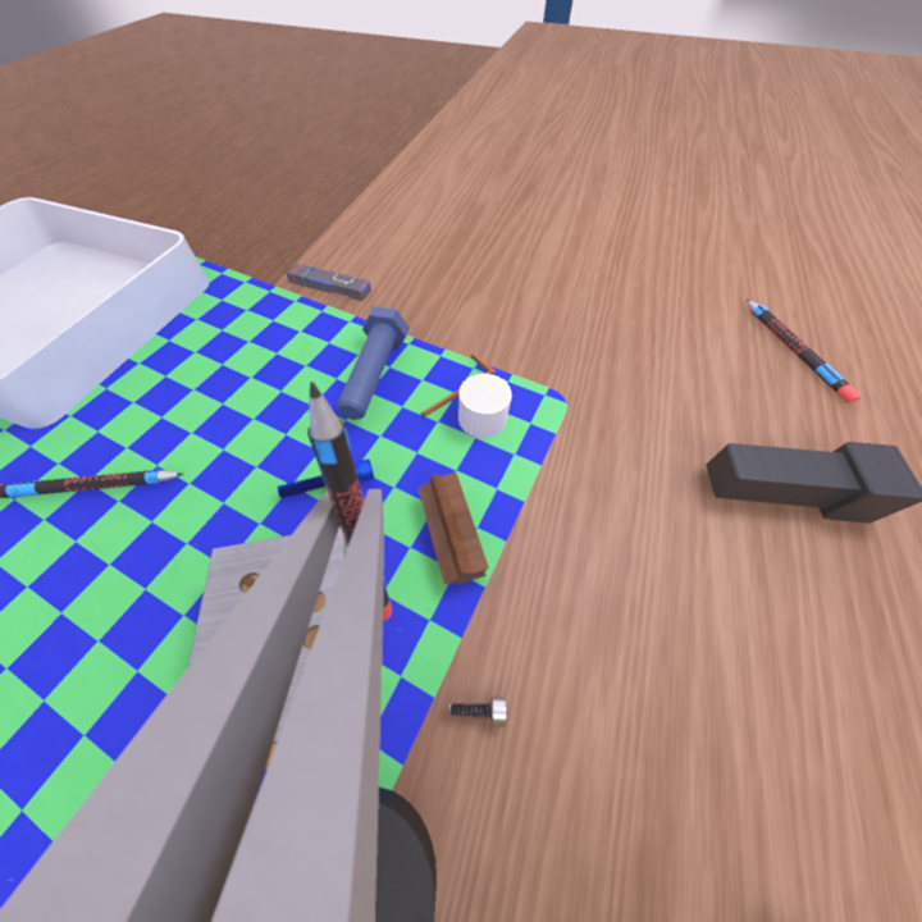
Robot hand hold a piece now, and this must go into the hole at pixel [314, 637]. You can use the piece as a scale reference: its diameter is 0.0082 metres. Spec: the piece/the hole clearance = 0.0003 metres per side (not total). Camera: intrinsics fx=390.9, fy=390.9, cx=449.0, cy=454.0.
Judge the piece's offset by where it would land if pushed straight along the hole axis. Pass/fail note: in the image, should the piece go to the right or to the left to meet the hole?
To the left

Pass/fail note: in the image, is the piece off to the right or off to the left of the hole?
Off to the right

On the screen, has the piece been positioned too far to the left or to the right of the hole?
It has been positioned too far to the right.

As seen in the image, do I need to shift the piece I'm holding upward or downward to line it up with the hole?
downward

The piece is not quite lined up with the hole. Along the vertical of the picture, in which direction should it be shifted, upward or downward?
Downward

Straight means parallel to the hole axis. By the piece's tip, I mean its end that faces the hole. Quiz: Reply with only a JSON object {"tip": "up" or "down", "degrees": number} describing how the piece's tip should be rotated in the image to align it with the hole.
{"tip": "up", "degrees": 5}

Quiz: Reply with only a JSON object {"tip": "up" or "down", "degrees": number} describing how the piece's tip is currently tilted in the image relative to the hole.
{"tip": "down", "degrees": 5}
